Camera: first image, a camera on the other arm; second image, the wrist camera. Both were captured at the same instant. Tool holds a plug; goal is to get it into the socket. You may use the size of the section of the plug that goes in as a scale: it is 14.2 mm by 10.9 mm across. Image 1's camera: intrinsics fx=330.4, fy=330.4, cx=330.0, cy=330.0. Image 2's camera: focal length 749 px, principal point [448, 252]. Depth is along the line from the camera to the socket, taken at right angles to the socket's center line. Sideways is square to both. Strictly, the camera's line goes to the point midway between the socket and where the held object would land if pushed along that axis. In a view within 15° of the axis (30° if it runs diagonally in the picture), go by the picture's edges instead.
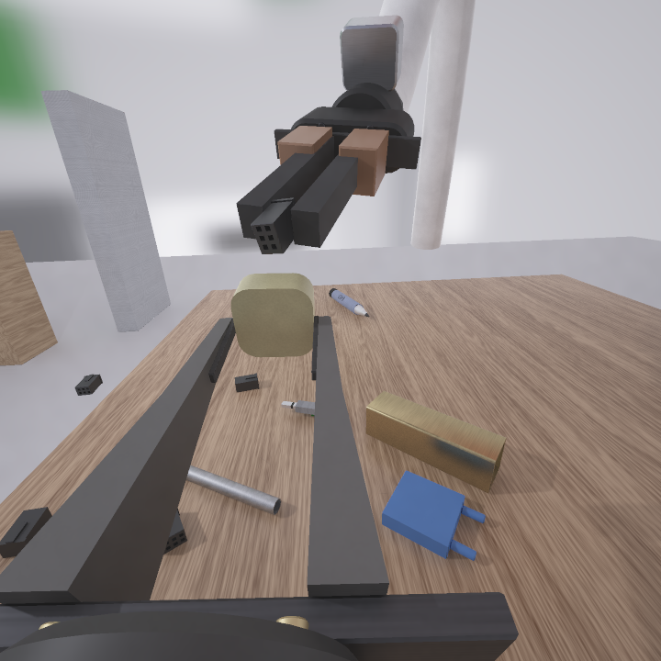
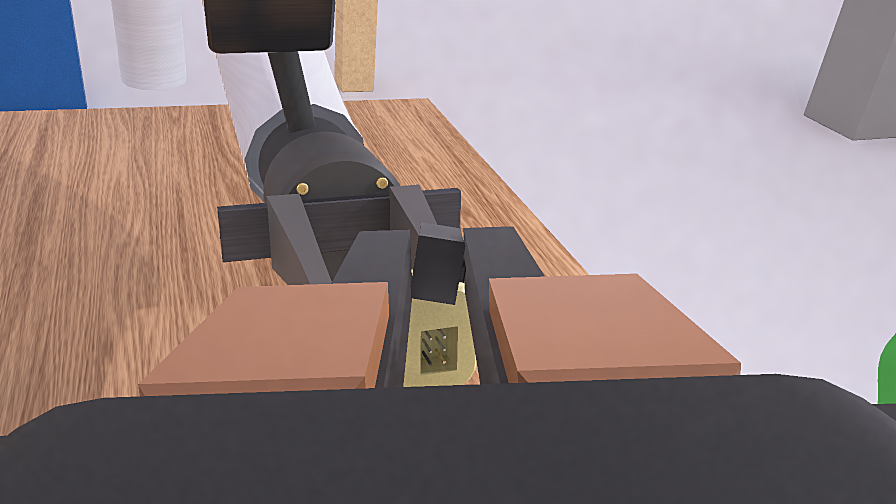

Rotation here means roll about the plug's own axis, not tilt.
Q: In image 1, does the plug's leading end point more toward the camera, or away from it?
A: toward
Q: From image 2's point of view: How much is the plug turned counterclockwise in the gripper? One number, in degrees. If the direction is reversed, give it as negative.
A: -11
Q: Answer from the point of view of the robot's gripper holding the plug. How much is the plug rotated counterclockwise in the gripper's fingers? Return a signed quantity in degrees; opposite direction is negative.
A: -11
